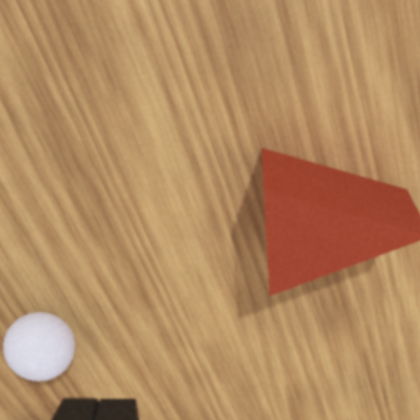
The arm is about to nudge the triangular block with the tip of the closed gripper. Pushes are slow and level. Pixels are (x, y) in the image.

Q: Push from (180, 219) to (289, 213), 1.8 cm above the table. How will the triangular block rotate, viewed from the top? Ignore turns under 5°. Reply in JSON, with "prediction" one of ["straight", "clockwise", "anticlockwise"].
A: {"prediction": "straight"}

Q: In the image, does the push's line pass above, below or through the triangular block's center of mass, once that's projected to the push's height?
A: Through it

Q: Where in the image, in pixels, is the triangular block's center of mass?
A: (315, 217)

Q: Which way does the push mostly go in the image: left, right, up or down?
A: right
